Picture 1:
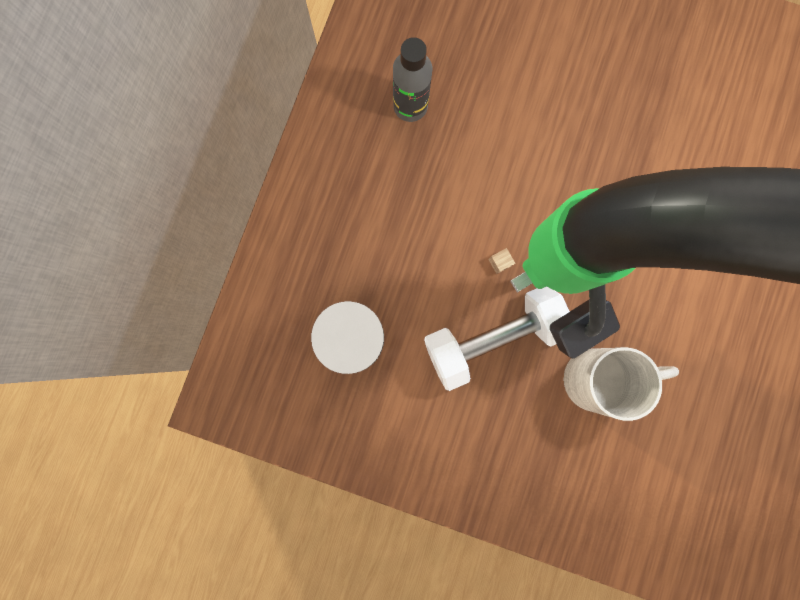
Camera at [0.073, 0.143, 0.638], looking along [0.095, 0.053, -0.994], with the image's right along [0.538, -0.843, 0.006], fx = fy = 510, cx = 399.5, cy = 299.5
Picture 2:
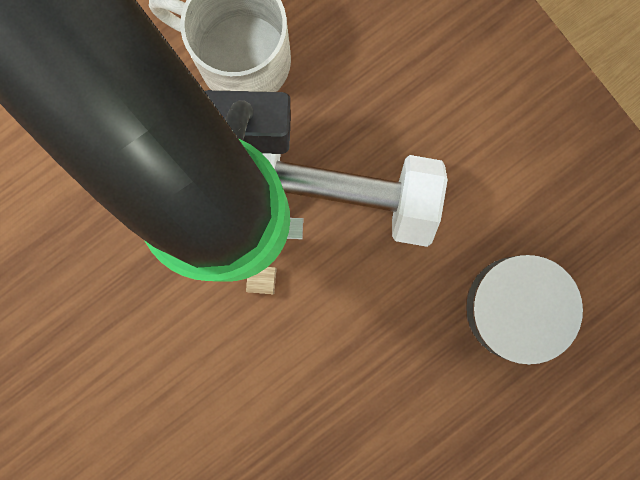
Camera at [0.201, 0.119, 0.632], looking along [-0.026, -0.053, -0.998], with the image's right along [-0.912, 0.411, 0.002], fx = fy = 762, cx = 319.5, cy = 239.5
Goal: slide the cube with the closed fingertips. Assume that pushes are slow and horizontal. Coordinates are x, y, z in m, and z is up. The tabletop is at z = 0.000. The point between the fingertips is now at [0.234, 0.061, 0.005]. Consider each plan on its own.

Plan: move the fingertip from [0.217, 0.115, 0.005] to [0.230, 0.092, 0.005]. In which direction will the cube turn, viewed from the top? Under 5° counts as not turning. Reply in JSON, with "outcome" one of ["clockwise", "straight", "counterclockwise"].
{"outcome": "counterclockwise"}

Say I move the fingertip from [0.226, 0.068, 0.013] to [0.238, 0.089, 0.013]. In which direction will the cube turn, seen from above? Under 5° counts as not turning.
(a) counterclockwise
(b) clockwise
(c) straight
c

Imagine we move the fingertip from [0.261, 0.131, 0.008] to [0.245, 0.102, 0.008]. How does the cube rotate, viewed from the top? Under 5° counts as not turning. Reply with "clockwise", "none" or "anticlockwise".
none

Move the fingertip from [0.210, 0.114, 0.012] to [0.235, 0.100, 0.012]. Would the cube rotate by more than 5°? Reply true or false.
false

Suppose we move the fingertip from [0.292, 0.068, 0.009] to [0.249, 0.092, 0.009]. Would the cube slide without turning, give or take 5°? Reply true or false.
true

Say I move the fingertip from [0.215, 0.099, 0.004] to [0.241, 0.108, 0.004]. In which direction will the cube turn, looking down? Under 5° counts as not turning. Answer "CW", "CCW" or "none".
CW

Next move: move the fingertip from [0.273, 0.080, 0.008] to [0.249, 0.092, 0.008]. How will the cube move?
It slides along with almost no turn.

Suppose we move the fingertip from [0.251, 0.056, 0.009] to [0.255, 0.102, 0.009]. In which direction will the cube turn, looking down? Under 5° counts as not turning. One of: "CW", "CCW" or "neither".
CCW

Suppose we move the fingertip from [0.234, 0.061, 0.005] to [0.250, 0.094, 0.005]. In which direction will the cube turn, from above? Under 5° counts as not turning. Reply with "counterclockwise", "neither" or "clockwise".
counterclockwise

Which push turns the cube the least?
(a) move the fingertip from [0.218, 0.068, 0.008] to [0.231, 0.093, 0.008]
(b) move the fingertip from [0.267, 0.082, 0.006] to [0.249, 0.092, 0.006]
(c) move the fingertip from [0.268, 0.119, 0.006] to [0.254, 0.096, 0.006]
(b)
